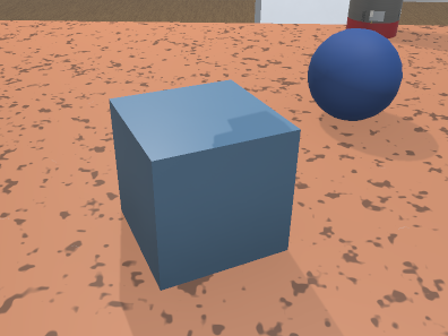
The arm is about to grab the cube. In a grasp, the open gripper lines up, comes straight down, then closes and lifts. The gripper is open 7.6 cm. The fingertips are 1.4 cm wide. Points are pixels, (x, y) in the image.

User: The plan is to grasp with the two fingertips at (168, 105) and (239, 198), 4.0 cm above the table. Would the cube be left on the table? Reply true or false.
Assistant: false
